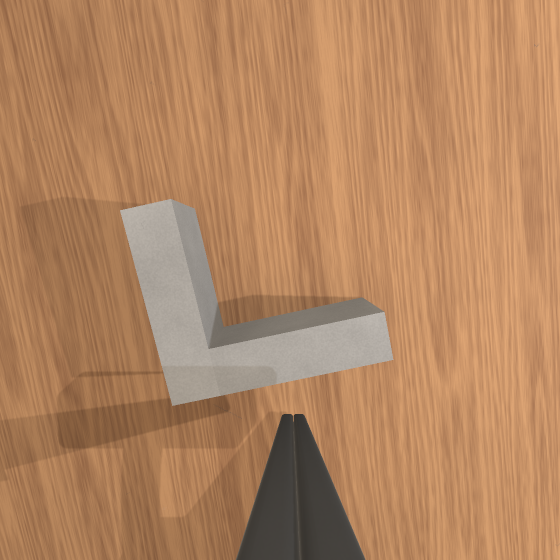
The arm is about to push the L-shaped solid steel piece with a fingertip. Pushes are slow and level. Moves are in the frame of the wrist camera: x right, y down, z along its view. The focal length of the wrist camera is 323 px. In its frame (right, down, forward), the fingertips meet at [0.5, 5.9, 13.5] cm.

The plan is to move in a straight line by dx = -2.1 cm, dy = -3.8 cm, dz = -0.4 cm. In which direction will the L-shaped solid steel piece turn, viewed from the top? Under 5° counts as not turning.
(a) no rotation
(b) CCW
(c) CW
a
